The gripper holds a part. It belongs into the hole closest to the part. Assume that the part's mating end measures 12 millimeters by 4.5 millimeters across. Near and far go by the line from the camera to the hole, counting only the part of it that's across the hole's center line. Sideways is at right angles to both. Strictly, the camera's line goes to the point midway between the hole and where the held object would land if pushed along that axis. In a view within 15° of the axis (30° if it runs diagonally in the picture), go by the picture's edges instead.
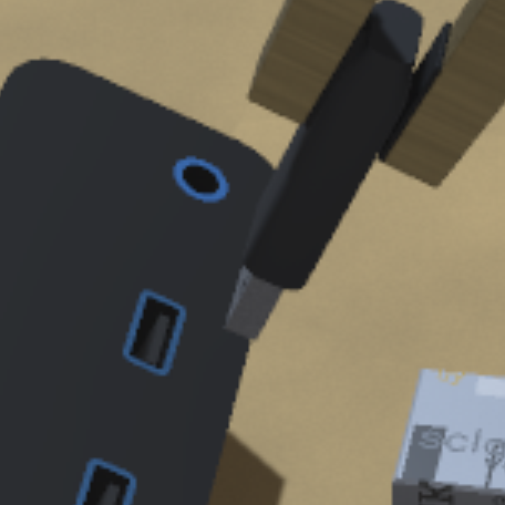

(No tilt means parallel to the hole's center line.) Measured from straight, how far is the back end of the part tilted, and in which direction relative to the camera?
2°, toward the camera

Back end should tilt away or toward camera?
away

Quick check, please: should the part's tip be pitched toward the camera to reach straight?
Yes

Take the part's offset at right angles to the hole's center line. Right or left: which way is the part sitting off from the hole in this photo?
right

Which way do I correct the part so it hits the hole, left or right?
left

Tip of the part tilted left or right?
Right
